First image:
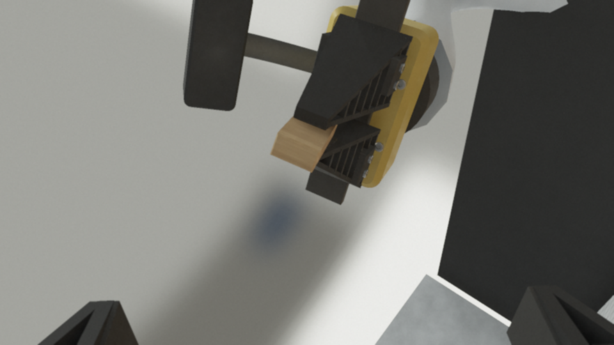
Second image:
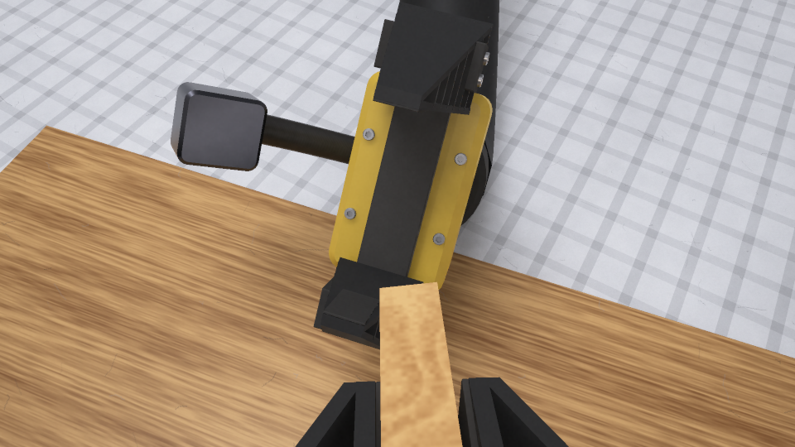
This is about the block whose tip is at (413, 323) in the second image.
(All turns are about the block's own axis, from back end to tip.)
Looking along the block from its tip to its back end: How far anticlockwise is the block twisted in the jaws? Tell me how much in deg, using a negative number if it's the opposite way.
-5
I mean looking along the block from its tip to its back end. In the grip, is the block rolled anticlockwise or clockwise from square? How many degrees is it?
Clockwise, 5°
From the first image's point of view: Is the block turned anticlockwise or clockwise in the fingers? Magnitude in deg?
Clockwise, 5°
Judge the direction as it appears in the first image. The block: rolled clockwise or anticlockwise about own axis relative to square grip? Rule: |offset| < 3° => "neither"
Clockwise
